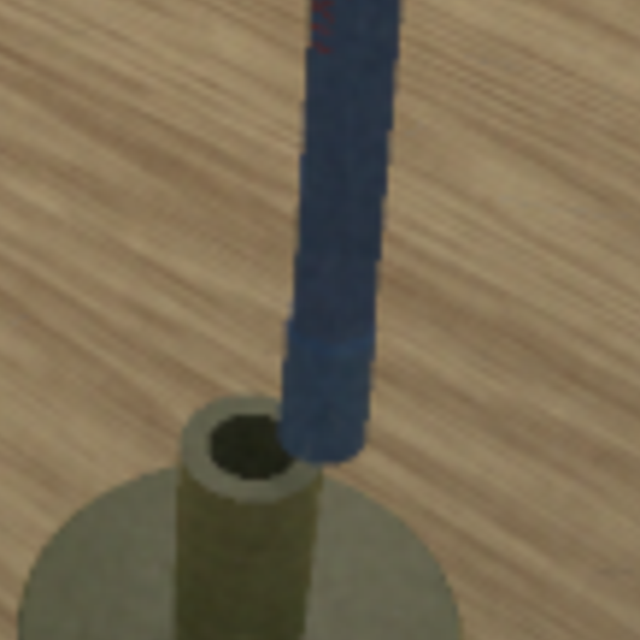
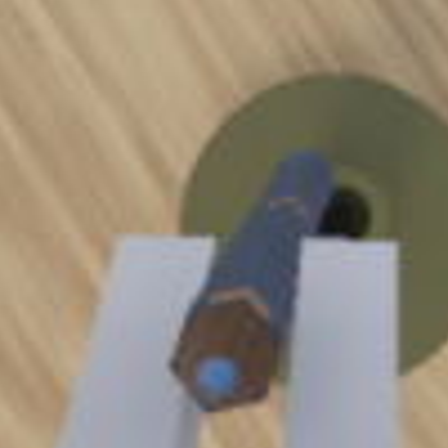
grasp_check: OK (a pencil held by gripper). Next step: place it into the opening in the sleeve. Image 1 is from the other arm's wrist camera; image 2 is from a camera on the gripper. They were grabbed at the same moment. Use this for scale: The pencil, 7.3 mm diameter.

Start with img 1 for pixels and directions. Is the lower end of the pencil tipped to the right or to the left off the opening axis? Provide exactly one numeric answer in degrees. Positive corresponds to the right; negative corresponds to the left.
+1.1

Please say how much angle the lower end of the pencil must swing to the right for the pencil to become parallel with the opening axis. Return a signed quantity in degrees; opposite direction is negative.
-1.1

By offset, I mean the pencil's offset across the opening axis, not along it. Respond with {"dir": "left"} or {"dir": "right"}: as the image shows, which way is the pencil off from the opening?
{"dir": "right"}

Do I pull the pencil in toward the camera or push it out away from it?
Push it out away from the camera, 2.7 mm.

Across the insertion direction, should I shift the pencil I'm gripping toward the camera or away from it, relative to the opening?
I should shift it away from the camera.

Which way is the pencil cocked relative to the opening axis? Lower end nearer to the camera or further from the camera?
Nearer

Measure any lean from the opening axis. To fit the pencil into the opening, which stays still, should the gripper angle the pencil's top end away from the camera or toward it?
Angle the top end 6.2 degrees toward the camera.
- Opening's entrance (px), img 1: x=252, y=446
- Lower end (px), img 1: x=321, y=445
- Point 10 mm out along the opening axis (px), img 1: x=259, y=360
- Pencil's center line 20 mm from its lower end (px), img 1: x=338, y=242
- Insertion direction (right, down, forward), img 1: [0.01, 0.71, 0.70]
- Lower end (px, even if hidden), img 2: x=305, y=178
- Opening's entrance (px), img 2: x=339, y=217
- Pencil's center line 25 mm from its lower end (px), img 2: x=296, y=199
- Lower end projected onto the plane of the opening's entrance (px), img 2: x=305, y=179
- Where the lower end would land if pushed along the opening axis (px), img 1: x=318, y=476

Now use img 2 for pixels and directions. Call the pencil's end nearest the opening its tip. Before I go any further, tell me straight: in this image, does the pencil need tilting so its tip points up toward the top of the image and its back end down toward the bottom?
No

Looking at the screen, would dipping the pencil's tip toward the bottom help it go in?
Yes
